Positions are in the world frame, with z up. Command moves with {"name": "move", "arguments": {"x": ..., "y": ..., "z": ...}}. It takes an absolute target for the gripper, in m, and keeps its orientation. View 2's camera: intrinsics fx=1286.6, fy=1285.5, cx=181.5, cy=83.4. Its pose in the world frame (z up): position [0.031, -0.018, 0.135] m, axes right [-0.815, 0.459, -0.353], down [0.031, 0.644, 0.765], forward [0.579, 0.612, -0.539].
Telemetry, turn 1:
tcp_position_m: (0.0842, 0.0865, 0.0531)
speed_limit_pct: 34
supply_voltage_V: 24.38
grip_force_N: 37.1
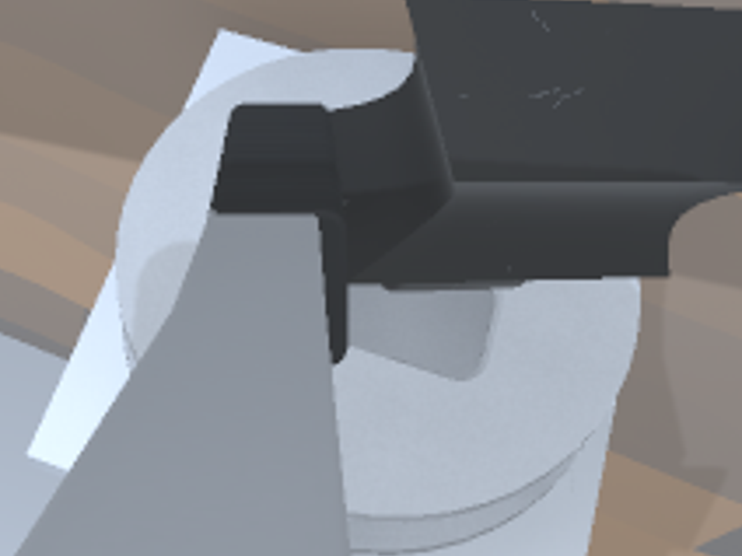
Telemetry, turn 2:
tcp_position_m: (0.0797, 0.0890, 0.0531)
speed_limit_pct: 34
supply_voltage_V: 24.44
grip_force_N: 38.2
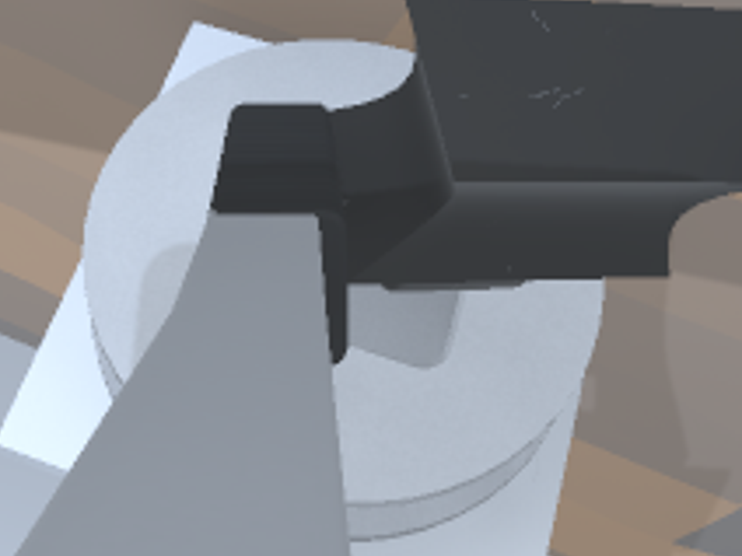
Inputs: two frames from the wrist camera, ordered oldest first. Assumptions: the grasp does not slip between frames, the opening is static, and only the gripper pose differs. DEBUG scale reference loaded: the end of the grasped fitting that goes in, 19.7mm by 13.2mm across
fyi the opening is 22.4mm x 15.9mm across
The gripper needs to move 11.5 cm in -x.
{"name": "move", "arguments": {"x": -0.0353, "y": 0.0890, "z": 0.0531}}
